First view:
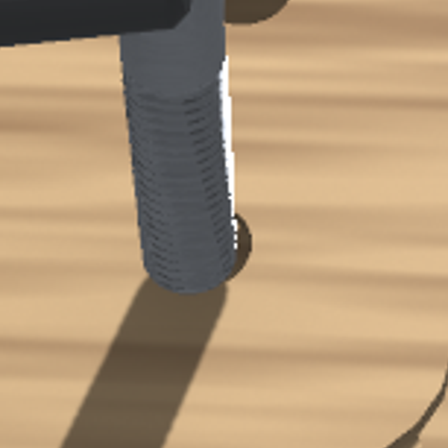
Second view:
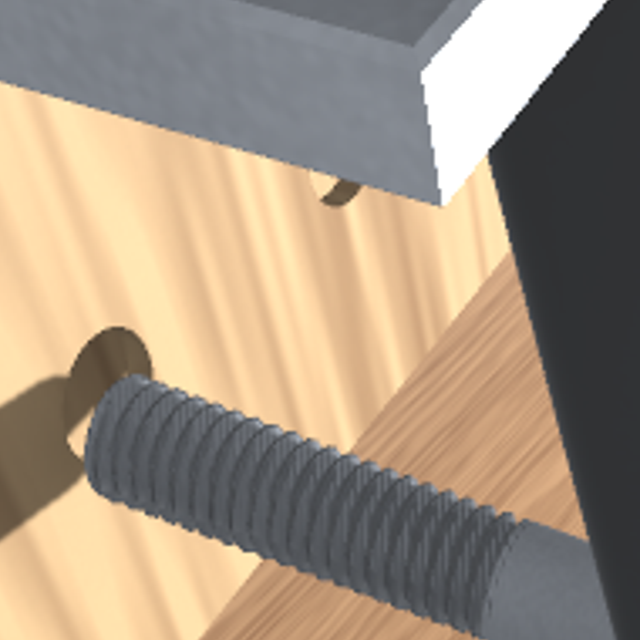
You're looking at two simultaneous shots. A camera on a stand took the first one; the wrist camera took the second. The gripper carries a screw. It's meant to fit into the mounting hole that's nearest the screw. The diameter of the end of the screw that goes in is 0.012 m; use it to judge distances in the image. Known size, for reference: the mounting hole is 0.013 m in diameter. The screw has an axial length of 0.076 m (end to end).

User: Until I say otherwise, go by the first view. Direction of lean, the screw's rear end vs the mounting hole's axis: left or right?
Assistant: Right
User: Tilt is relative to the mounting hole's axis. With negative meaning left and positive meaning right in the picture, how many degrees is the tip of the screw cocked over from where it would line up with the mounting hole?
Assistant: -8°
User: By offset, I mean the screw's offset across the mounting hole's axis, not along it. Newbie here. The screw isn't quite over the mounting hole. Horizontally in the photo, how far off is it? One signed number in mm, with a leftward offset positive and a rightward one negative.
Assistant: +1.9 mm
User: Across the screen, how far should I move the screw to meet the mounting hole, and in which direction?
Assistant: 1.9 mm to the right
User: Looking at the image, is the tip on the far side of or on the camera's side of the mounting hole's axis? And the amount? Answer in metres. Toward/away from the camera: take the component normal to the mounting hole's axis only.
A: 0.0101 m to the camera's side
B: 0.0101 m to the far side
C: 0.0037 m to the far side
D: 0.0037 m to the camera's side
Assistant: D
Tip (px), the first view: [189, 257]
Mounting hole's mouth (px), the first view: [201, 246]
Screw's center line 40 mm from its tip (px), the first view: [173, 51]
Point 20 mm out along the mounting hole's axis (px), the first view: [174, 157]
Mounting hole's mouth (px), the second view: [109, 397]
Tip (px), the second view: [118, 435]
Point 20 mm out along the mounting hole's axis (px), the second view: [292, 458]
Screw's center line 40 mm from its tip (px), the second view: [517, 585]
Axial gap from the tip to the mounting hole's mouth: 0.0039 m
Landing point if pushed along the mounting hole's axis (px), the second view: [82, 423]
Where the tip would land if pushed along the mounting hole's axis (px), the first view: [195, 274]
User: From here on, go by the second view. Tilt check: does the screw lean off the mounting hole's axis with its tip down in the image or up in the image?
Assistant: Up
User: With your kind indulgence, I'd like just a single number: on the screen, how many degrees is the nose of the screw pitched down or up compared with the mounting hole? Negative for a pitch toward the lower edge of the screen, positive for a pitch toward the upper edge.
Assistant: +2°
